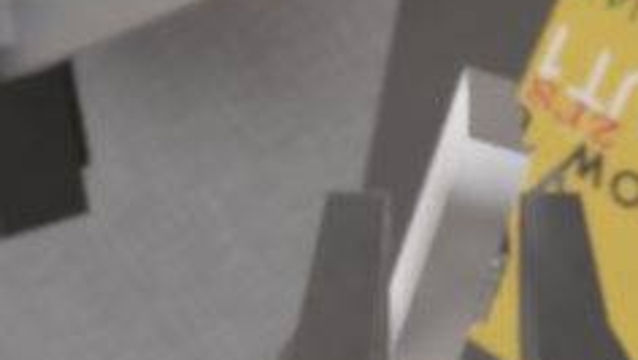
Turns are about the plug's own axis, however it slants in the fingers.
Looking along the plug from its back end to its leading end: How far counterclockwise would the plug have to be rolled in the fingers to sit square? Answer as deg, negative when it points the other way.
18.1
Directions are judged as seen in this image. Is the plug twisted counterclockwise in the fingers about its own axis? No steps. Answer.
no
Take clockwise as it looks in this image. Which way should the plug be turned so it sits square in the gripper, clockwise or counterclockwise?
counterclockwise
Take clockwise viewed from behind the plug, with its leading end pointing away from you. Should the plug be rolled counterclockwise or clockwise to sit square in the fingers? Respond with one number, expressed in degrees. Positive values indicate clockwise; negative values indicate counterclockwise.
-18.1
